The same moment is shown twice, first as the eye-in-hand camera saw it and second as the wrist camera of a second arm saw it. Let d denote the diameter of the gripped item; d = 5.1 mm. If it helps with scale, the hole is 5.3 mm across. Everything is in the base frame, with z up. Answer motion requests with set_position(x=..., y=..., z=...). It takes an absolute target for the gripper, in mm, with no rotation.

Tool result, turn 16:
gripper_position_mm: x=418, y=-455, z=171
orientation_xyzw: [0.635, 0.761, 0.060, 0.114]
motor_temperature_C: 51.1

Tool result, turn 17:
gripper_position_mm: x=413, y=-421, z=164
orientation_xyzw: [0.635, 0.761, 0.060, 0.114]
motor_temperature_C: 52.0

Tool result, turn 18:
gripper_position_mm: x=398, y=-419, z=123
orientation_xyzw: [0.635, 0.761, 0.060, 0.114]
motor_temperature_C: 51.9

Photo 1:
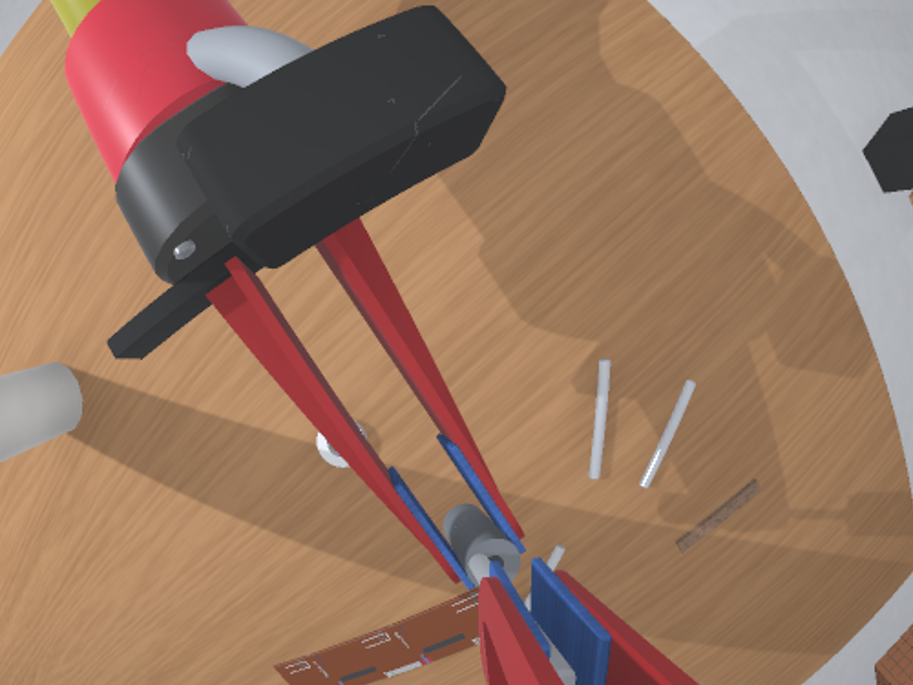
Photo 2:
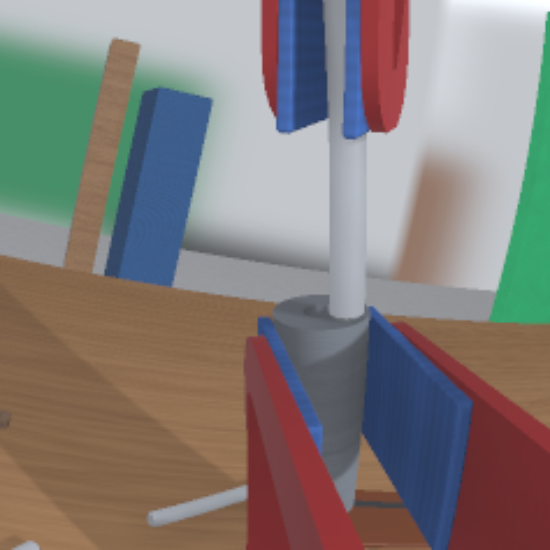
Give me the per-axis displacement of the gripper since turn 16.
x=-20, y=36, z=-48
